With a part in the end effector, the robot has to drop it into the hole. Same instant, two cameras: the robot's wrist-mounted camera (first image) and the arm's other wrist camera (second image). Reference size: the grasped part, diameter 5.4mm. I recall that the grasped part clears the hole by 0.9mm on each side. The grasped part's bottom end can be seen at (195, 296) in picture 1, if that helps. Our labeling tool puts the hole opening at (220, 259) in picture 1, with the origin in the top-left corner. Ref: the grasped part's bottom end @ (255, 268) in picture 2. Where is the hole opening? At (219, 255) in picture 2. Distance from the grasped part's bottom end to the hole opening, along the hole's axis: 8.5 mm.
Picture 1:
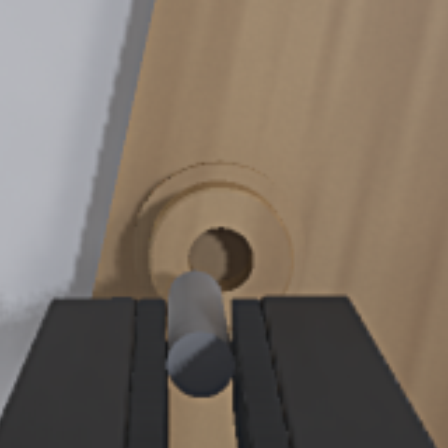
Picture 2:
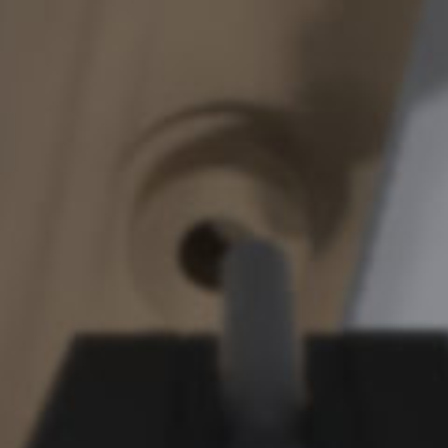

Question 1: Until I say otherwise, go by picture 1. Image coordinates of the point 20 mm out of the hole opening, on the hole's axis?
(228, 292)

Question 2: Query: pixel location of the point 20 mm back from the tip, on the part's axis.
(198, 337)

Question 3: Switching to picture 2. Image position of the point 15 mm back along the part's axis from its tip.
(259, 353)

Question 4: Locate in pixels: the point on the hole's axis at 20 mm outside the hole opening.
(219, 362)

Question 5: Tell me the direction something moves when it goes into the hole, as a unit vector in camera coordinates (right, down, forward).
[0.11, -0.32, 0.94]

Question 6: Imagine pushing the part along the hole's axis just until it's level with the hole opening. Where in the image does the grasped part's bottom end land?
(253, 227)

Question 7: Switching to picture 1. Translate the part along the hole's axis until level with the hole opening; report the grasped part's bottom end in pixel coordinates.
(193, 282)

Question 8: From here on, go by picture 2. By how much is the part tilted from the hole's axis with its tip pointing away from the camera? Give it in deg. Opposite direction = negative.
0

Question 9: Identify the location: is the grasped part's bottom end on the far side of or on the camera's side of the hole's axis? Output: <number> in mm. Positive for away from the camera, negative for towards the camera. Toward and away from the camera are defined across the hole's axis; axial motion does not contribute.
-2

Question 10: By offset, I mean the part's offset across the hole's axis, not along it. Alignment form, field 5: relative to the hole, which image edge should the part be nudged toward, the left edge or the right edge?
Left edge

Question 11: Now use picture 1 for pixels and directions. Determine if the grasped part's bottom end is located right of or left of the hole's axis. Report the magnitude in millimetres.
Left, 3 mm

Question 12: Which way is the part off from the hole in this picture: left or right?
left

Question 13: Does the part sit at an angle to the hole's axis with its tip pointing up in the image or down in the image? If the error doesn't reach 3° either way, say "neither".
neither

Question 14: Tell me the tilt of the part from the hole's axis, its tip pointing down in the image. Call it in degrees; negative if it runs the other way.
0
